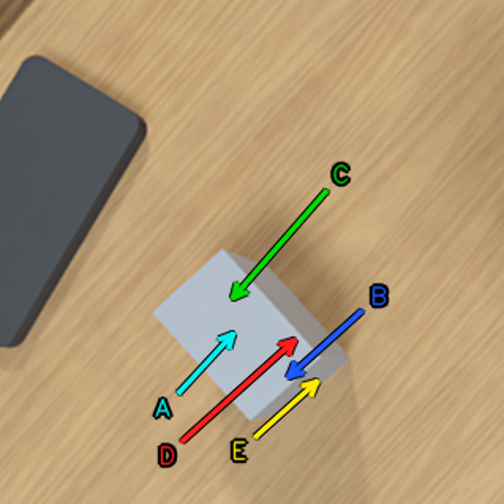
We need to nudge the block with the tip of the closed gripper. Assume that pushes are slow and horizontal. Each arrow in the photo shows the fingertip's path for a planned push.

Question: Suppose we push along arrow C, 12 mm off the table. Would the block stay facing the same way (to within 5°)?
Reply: No.
